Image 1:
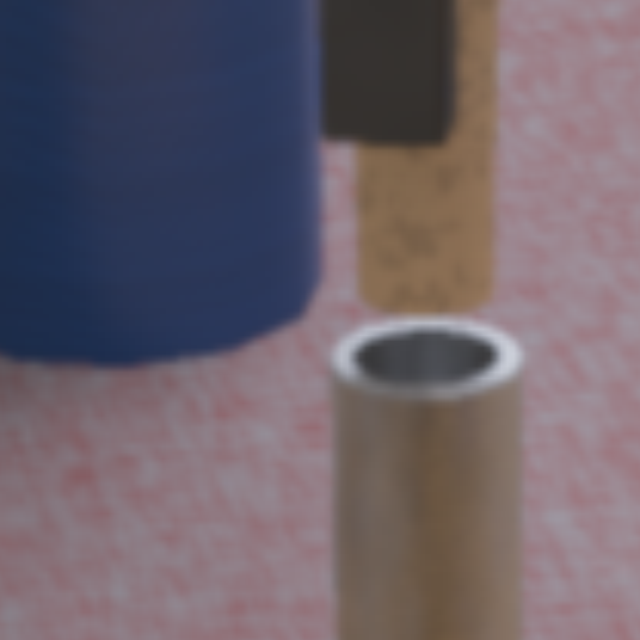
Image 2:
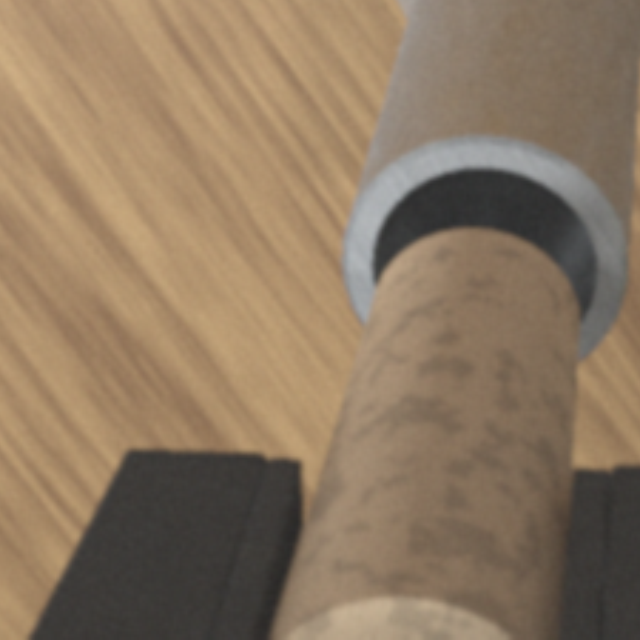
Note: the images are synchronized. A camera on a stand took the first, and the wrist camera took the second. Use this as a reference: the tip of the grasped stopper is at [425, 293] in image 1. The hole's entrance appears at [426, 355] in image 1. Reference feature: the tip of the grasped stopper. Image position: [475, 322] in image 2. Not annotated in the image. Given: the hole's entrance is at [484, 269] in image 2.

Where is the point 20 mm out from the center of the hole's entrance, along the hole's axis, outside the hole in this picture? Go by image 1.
[424, 160]
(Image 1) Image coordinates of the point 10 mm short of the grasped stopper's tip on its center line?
[425, 195]
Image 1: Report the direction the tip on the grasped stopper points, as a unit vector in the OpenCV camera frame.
[0.05, 0.90, 0.43]
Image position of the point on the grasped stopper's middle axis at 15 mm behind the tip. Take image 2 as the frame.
[450, 464]
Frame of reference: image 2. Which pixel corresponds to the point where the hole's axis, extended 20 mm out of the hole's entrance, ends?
[453, 448]
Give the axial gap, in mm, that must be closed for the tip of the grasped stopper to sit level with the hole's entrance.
6.5 mm
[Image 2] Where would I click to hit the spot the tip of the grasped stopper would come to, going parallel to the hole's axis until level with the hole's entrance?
[484, 269]
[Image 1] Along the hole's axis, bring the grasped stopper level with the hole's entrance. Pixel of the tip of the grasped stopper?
[426, 355]
